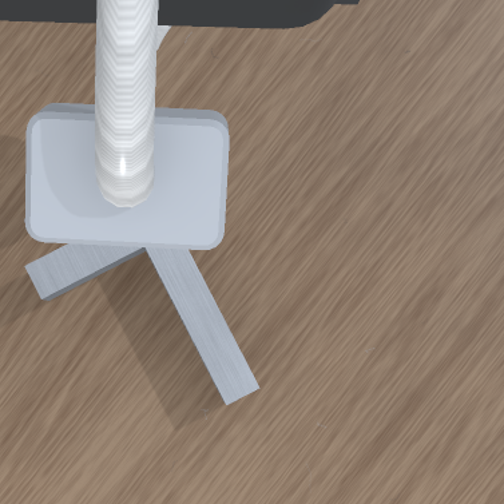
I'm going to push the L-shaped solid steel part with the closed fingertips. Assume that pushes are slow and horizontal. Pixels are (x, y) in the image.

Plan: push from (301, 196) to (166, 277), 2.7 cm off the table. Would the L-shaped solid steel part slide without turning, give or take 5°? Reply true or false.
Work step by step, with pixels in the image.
In the image, it goes mostly left.
The center of mass is at (155, 286).
The push's line passes through the center of mass.
Pushing left, through the center of mass, slides it with almost no turn.
Answer: true
